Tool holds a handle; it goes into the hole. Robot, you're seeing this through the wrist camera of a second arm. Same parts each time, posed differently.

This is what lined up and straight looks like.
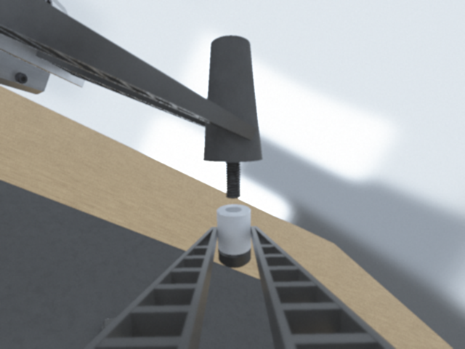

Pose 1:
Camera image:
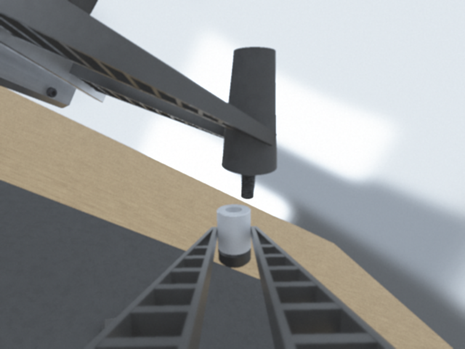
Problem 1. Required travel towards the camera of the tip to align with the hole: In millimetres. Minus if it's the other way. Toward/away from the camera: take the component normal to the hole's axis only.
+10
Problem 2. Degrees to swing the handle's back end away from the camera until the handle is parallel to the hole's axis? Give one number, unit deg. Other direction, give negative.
+13
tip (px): [247, 196]
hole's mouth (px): [233, 209]
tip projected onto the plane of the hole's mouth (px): [247, 203]

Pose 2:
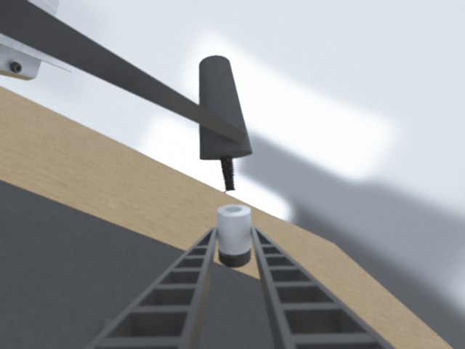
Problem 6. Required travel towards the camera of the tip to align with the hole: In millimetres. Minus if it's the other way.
+5
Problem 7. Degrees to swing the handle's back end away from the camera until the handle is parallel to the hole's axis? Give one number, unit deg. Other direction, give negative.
-13
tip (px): [230, 191]
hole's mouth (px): [233, 209]
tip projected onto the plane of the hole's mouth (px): [230, 206]

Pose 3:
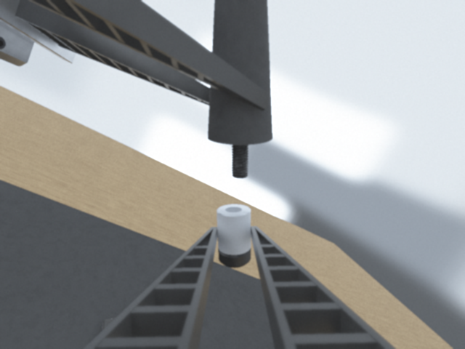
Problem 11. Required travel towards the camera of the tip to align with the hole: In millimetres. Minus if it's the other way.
-3
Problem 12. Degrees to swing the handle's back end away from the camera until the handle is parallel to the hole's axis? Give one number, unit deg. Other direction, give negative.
+13
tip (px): [239, 175]
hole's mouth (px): [233, 209]
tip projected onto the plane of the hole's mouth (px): [240, 211]

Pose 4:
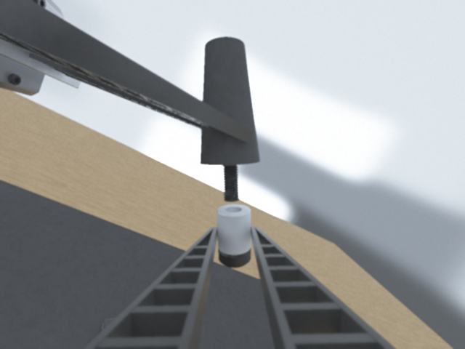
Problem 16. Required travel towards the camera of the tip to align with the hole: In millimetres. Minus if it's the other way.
-2
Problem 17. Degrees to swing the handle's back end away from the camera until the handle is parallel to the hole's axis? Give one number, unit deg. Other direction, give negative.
-1
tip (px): [231, 199]
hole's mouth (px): [233, 209]
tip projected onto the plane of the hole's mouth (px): [231, 210]

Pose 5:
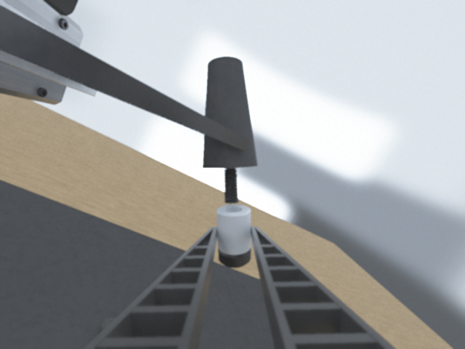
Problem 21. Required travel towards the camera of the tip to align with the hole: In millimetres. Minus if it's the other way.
+4
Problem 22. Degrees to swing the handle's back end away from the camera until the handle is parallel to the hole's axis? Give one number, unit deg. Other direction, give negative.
-5
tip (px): [231, 202]
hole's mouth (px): [233, 209]
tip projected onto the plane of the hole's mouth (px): [231, 206]
